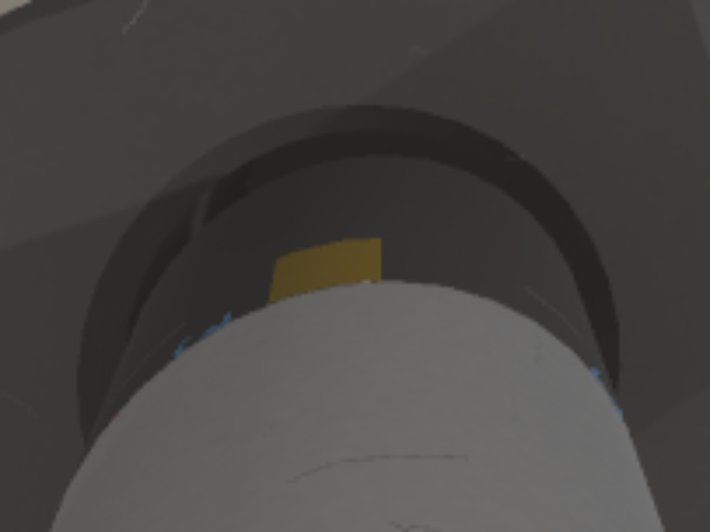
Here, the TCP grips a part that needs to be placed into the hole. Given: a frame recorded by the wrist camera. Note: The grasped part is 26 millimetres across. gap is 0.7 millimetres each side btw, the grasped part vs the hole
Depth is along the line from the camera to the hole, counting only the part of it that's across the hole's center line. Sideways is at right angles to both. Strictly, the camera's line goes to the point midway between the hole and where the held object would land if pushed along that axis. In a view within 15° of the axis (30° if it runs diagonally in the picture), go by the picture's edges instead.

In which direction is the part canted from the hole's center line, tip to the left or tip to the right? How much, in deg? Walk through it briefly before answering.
Tip at [363, 381]
10 mm back along its center line: [360, 461]
If it were straight, that would be at [329, 467]
The difference has a component of 26.7 px to the right
At about 19.65 px/mm, that's 26.7 / 19.65 = 1.4 mm
Its back end leans asin(1.4 / 10) = 8° that way, so its tip points to the left
Answer: 8° left
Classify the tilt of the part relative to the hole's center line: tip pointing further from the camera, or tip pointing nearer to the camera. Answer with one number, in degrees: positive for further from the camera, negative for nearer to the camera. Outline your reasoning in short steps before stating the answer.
Tip at [363, 381]
10 mm back along its center line: [360, 461]
If it were straight, that would be at [329, 467]
The difference has a component of 14.1 px nearer to the camera
At about 20.14 px/mm, that's 14.1 / 20.14 = 0.7 mm
Its back end leans asin(0.7 / 10) = 4° that way, so its tip points further from the camera
Answer: +4
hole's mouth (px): [354, 369]
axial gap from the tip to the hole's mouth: 2.9 mm
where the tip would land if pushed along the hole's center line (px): [371, 360]
